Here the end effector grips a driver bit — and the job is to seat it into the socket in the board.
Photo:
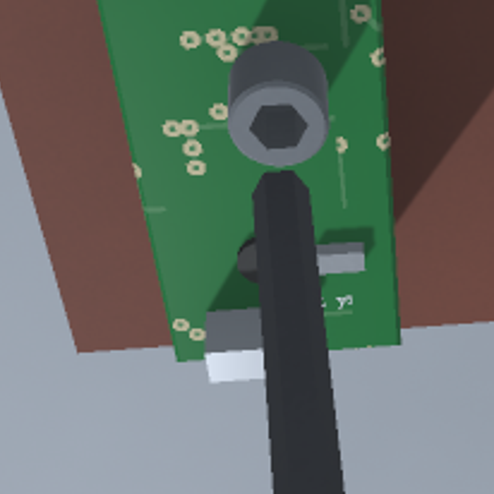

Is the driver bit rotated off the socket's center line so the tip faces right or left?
left

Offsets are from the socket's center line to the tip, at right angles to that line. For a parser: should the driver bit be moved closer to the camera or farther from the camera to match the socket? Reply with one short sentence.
It should be moved closer to the camera.

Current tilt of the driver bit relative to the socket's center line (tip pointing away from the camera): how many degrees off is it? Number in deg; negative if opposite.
1
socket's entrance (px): [278, 127]
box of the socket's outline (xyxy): [250, 104, 307, 149]
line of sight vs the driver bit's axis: 35 degrees
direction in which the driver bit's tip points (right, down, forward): [-0.14, -0.71, 0.68]
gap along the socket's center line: 8.7 mm
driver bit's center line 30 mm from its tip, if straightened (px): [285, 425]
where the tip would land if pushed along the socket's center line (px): [279, 134]
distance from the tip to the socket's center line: 0.8 mm
